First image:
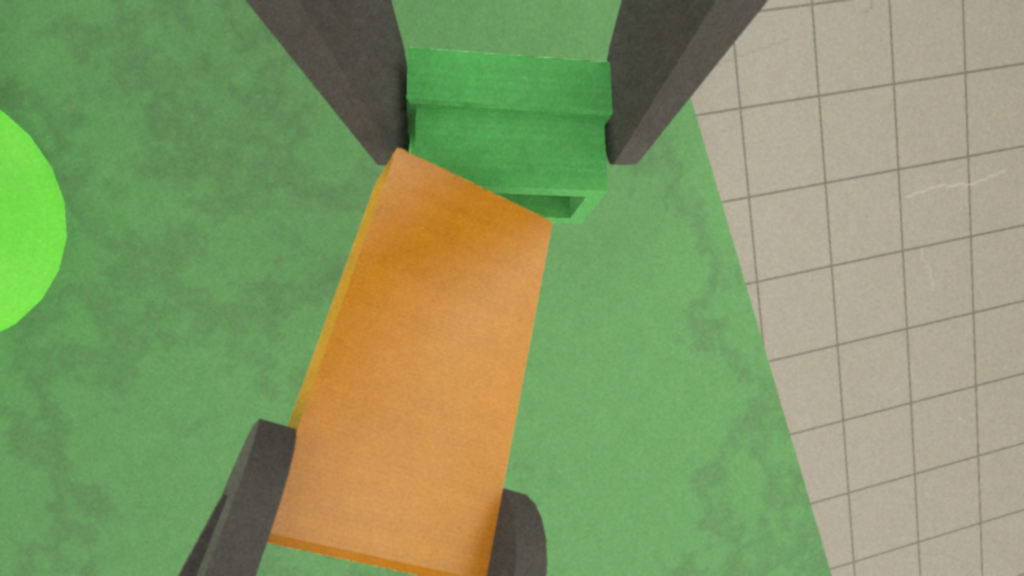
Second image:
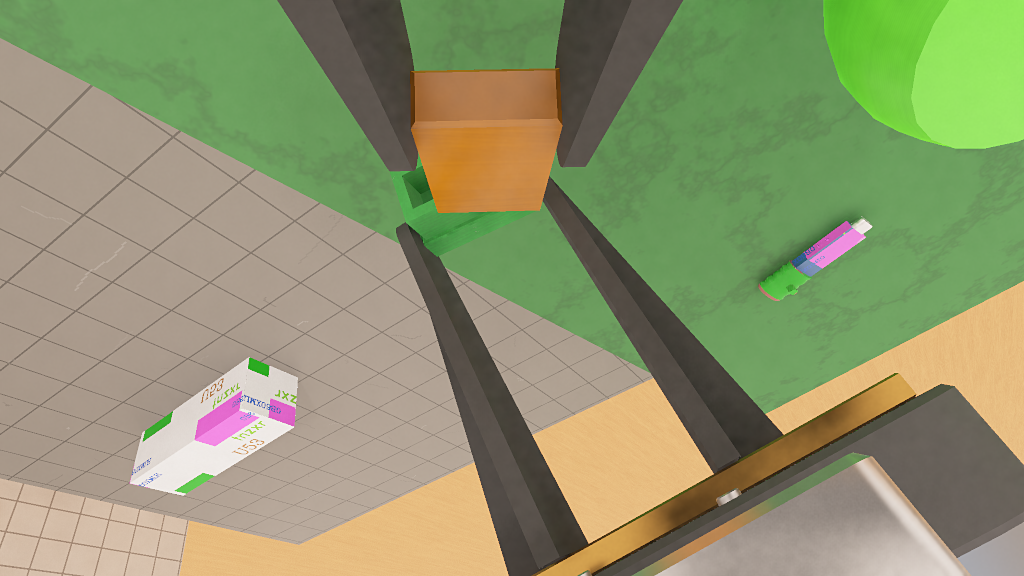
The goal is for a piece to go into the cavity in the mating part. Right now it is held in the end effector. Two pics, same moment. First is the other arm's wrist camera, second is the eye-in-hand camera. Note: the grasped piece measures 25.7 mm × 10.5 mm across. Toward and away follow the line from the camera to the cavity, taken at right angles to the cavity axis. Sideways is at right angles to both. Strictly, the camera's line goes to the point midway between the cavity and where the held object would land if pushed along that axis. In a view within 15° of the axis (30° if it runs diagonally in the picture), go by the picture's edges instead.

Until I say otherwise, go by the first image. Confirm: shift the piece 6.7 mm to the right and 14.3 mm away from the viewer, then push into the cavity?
Not yet. Swing the piece's back end 12° to the right and 14° away from the viewer, pivoting on its leading end. Roll it 19° anticlockwise, as seen from its back end. Then make that move, and guide it straight in.
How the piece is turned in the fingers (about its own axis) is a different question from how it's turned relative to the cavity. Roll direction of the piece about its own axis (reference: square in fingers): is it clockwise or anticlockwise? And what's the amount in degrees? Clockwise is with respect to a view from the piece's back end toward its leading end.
0°
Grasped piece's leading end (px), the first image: (465, 198)
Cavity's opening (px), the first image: (506, 205)
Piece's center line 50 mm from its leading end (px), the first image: (370, 545)
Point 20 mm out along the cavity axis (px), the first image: (508, 315)
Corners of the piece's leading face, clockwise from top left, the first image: (402, 148), (545, 217), (518, 240), (384, 178)
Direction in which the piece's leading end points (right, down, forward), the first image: [0.18, -0.87, 0.45]
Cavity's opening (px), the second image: (449, 171)
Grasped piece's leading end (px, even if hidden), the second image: (488, 192)
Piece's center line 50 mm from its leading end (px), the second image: (486, 101)
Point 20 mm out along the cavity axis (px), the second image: (419, 134)
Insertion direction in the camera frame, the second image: [0.27, 0.27, 0.93]
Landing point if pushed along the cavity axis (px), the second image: (493, 199)
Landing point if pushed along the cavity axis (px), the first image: (465, 172)
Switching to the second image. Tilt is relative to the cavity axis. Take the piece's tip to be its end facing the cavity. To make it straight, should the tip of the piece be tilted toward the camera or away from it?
The tip should be tilted 16° toward the camera.
